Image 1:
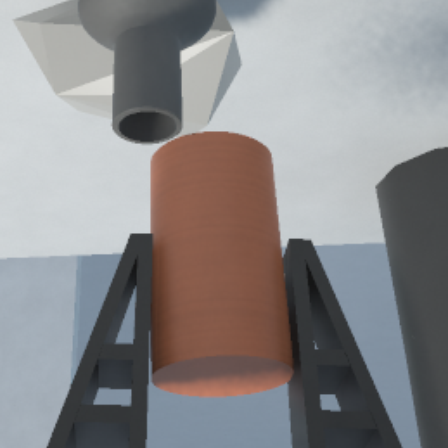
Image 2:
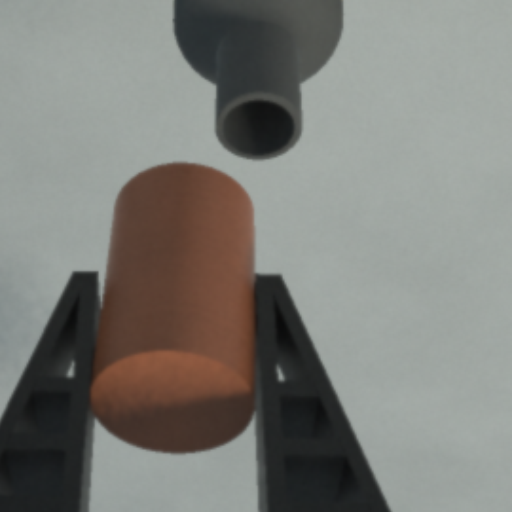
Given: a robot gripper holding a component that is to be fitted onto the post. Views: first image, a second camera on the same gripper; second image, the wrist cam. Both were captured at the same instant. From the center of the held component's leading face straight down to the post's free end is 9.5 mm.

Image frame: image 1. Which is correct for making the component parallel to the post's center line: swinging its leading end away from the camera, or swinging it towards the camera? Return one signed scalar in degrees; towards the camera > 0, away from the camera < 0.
-1
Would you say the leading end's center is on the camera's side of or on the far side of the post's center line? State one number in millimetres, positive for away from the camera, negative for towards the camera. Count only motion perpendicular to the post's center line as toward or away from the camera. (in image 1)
-5.8
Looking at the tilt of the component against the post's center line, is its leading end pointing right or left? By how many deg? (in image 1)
0 degrees
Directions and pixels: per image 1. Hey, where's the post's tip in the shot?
(147, 127)
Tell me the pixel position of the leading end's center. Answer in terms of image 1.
(211, 161)
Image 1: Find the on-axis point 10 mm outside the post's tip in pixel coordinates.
(147, 185)
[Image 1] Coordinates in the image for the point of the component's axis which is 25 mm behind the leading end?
(220, 339)
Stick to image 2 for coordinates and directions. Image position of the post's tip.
(258, 128)
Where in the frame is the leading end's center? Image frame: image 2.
(183, 214)
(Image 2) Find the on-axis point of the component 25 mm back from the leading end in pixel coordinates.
(174, 371)
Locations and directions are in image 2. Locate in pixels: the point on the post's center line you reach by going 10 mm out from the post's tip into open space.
(259, 181)
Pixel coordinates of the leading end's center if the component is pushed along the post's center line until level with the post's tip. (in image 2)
(186, 164)
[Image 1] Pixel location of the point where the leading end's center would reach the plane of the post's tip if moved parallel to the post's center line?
(208, 105)
